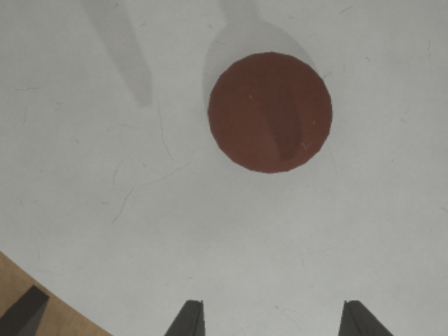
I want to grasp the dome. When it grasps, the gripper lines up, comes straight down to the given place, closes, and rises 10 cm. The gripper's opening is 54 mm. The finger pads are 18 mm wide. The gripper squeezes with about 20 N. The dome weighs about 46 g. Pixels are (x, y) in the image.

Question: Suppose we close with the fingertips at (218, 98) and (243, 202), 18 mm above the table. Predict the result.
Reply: A finger hits the dome on the way in.
